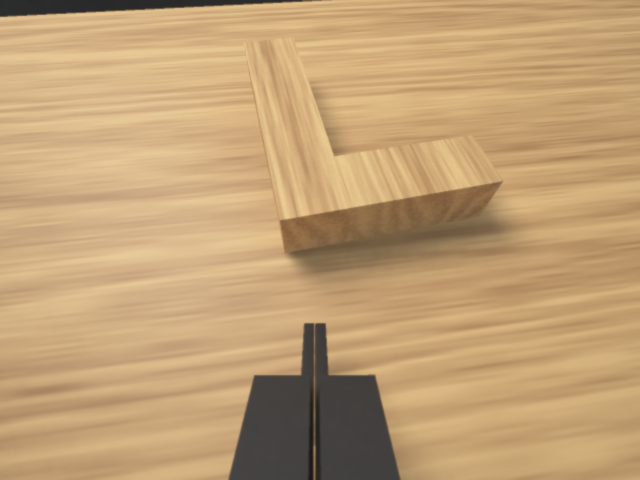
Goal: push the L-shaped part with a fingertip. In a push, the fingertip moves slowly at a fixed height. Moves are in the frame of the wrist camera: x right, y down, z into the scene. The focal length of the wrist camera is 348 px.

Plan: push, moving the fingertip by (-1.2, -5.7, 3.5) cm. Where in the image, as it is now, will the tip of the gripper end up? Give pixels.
(290, 189)

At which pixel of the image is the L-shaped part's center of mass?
(327, 149)

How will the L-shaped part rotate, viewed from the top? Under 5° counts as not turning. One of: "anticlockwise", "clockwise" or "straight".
clockwise
